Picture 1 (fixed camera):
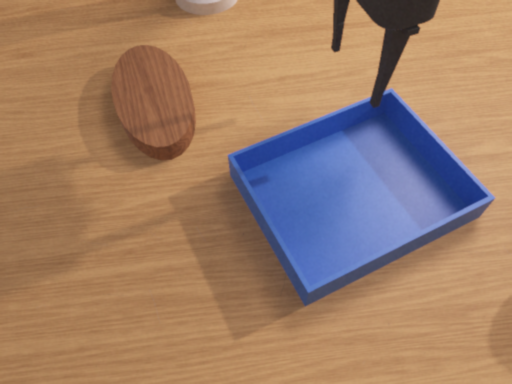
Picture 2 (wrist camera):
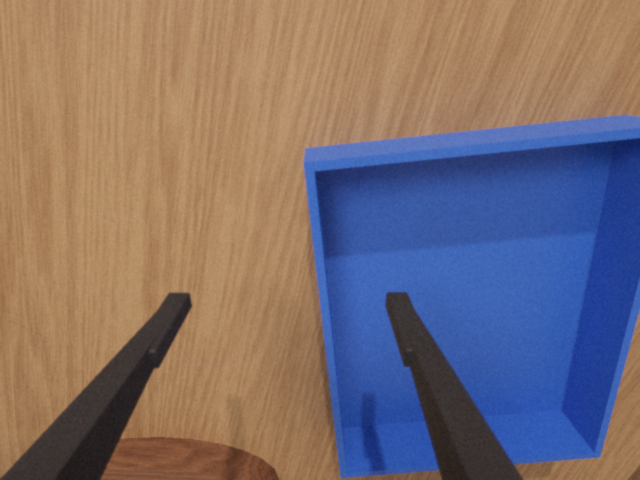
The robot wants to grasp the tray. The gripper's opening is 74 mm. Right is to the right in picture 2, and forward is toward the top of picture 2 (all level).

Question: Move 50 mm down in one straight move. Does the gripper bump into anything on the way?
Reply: No.

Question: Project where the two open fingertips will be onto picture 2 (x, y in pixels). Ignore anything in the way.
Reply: [221, 246] and [368, 246]

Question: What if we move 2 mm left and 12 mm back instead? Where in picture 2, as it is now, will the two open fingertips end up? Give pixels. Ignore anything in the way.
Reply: [191, 325] and [379, 325]

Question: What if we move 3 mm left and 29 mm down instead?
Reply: [203, 265] and [367, 265]

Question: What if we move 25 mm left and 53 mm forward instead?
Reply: [92, 161] and [319, 162]

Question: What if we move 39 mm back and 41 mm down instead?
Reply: [224, 321] and [366, 321]
